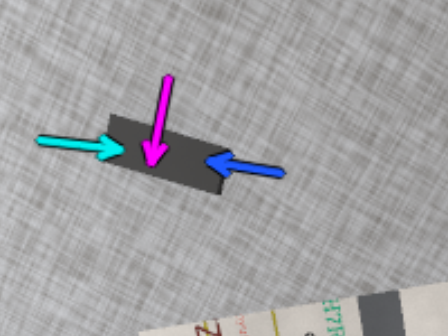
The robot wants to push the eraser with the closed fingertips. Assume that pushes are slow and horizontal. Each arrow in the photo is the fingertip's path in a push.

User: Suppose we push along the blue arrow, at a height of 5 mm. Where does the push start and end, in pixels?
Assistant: From [280, 173] to [210, 161]

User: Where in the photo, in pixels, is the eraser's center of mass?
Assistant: [167, 155]

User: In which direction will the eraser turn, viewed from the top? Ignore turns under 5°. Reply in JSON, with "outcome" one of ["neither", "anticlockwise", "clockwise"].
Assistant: {"outcome": "neither"}
